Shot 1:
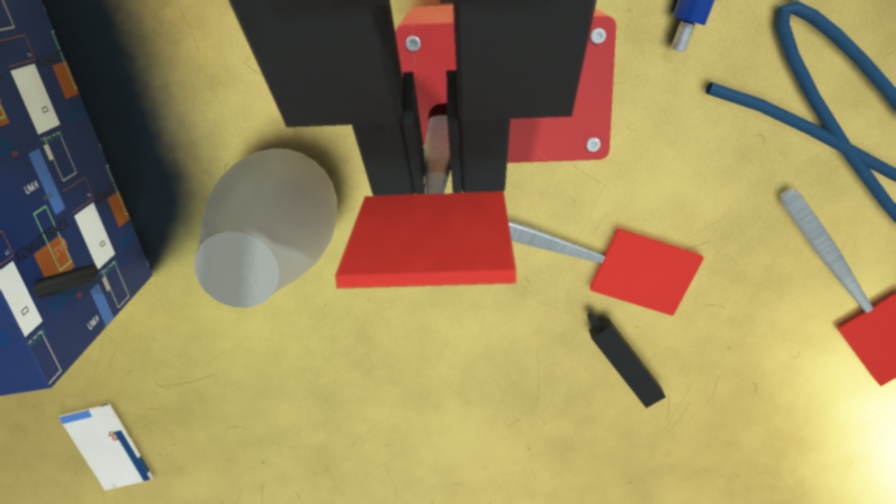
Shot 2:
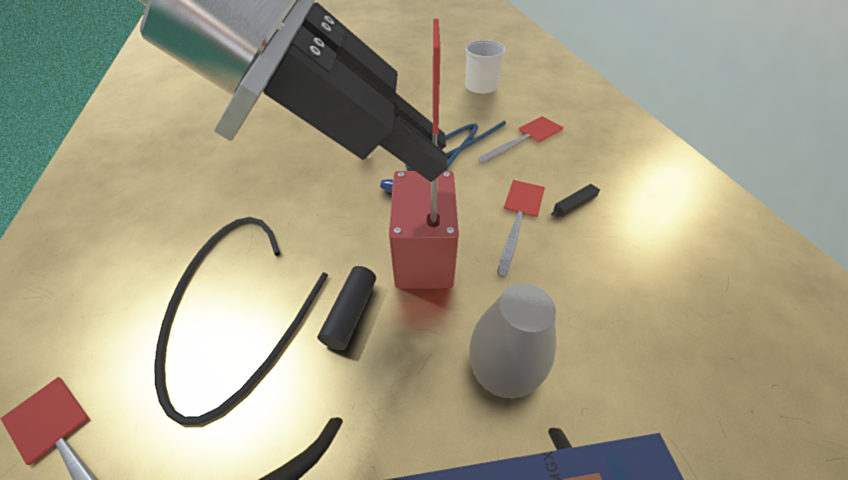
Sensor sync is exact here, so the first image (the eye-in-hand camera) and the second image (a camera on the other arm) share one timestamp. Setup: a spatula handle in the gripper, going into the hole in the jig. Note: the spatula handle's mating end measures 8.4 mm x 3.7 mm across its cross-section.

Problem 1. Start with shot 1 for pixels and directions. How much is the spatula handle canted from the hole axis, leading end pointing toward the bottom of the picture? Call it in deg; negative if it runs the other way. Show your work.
Leading end at [443, 119]
50 mm back along its center line: [437, 167]
If it were straight, that would be at [438, 167]
The difference has a component of 0.4 px toward the top of the picture
At about 3.91 px/mm, that's 0.4 / 3.91 = 0.1 mm
Its back end leans asin(0.1 / 50) = 0° that way
Answer: 0
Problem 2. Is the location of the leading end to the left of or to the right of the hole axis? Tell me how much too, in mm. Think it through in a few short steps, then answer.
Leading end at [443, 119], hole at [449, 116]
Gap along the axis ≈ 2.3 mm
Pushed straight in, it lands at [443, 117]
Its miss has a component of 6.2 px to the left
Scale that way ≈ 3.18 px/mm
Offset = 6.2 / 3.18 = 1.9 mm
Answer: Left, 1.9 mm
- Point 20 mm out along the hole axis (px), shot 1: [448, 133]
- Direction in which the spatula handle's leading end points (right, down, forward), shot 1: [0.02, -0.41, 0.91]
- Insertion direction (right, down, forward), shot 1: [0.02, -0.41, 0.91]
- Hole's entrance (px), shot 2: [433, 219]
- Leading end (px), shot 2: [433, 219]
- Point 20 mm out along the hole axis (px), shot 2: [433, 196]
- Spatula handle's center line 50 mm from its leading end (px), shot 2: [434, 154]
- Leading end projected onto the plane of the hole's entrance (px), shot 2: [433, 222]
